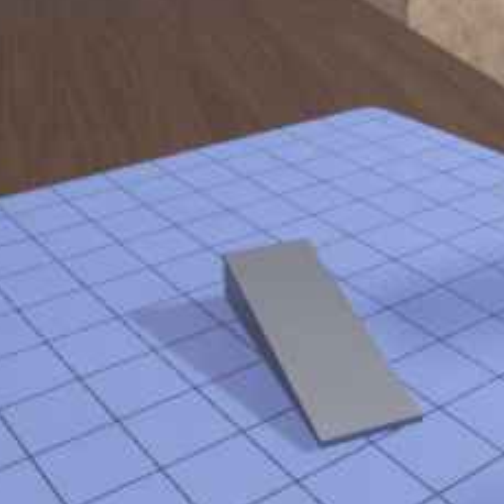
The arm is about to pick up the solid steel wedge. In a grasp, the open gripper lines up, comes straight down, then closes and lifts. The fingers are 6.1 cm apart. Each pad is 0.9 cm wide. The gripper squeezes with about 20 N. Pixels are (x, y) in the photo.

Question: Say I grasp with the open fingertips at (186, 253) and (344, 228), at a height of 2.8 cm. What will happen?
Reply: The fingers miss it, and close on air.
